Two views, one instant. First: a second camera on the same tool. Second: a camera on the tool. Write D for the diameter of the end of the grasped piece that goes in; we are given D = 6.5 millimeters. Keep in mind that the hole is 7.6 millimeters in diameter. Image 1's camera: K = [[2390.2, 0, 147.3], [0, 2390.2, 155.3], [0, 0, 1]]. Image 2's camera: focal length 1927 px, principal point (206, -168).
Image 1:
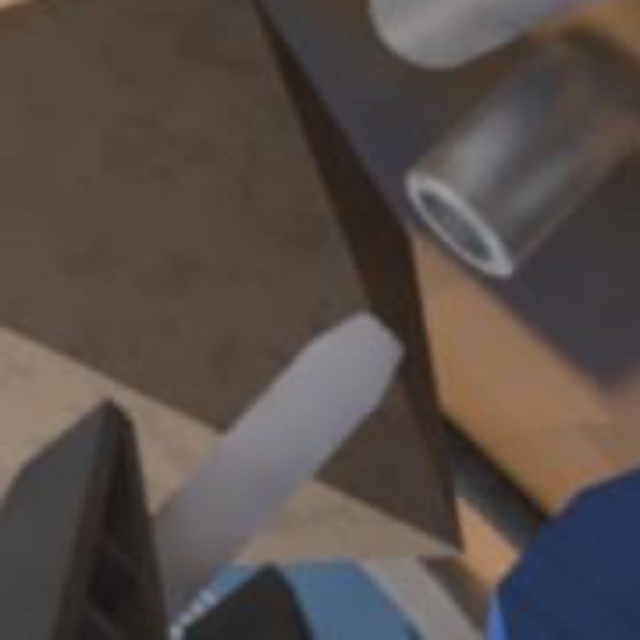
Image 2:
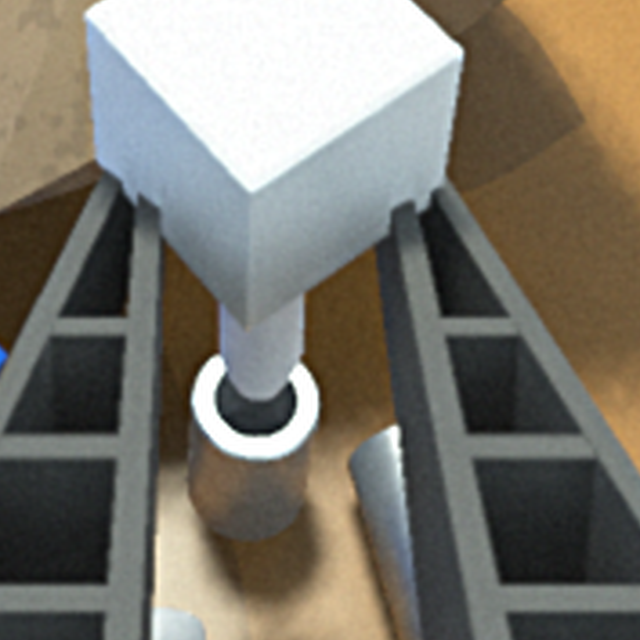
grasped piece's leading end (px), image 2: (258, 376)
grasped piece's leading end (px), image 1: (381, 332)
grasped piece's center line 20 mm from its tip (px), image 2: (264, 242)
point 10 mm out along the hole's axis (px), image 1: (363, 317)
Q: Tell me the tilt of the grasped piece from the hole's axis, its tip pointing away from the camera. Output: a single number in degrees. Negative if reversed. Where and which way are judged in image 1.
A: 0
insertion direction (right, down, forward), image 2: [-0.04, 0.70, 0.71]
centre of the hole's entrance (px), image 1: (454, 226)
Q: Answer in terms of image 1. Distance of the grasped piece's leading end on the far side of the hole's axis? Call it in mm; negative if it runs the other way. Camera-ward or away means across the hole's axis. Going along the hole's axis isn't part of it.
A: -3
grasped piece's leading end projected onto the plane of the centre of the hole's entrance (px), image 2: (251, 439)
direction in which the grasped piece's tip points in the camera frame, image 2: [0.00, 0.69, 0.72]
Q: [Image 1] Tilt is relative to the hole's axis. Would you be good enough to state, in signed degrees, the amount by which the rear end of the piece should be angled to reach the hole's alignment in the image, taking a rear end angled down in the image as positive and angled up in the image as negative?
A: -2°
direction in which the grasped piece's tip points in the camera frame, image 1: [0.68, -0.70, 0.19]
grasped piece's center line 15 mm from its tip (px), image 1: (243, 481)
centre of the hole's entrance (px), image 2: (255, 398)
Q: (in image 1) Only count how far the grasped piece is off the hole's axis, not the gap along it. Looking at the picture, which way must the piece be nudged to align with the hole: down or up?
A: Up
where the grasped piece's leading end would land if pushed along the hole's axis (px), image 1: (479, 235)
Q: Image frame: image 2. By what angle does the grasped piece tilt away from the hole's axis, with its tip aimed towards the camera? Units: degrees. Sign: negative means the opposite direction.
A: -1
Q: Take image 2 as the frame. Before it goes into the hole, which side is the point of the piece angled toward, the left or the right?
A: It's angled toward the right.
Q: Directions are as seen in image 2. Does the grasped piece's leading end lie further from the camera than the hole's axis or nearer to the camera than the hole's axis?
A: nearer
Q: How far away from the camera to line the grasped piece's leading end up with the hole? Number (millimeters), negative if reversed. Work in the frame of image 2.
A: 4
